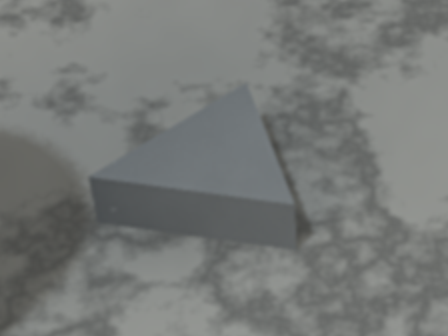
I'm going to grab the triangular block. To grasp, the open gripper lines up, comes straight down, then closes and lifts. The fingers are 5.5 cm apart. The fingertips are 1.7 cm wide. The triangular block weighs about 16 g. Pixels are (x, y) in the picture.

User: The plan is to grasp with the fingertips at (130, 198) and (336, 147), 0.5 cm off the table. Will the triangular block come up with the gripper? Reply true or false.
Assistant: false
